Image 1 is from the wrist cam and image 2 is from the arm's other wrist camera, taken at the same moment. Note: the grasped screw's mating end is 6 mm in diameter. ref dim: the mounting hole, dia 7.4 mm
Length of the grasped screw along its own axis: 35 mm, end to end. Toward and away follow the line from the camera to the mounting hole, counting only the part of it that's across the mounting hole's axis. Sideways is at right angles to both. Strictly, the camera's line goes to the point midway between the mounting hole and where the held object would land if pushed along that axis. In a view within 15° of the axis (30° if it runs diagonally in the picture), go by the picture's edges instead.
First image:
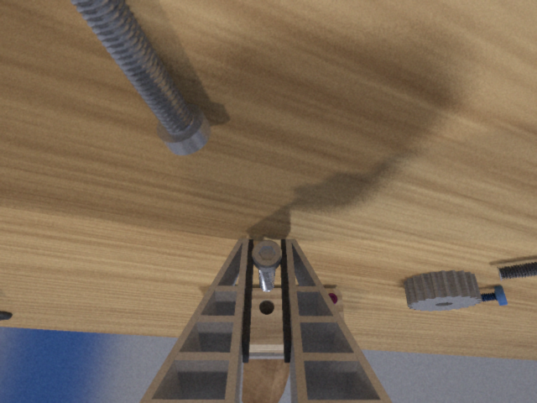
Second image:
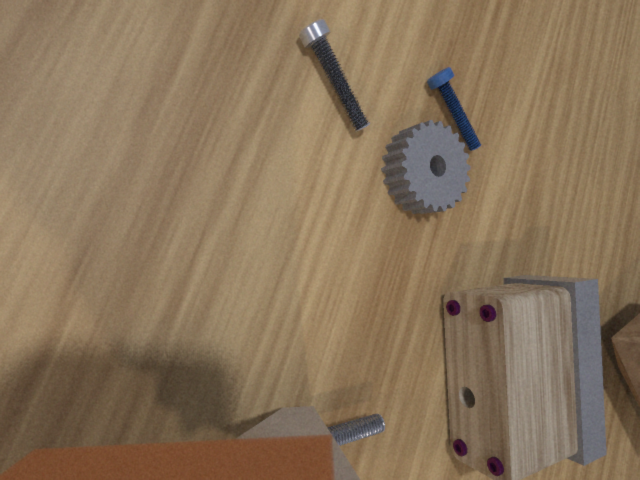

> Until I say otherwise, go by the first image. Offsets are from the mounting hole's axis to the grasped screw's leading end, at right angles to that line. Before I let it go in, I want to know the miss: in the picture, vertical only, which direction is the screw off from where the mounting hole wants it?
Up
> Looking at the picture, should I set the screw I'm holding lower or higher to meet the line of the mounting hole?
lower
